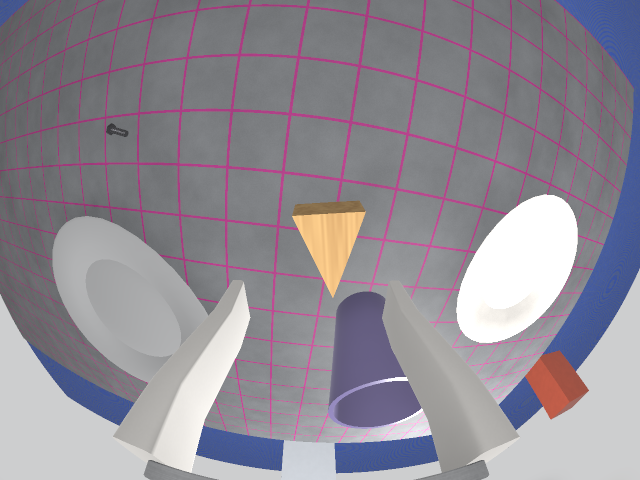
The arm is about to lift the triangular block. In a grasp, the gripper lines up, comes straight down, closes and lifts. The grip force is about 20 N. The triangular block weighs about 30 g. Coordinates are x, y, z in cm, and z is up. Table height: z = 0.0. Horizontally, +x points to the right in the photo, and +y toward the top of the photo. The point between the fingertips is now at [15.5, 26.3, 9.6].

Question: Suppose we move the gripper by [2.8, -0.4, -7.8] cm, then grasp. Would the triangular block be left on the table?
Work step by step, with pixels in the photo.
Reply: Open fingertips: [310, 240] and [396, 241]
Their height above the table: 1.8 cm
Way in: a finger hits the triangular block at [309, 231].
Answer: Yes.

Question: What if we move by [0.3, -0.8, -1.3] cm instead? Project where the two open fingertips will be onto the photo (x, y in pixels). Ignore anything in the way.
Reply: [260, 297] and [383, 297]

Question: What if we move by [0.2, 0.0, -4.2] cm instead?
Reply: [266, 258] and [373, 259]

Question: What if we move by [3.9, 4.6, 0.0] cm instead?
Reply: [330, 206] and [476, 211]
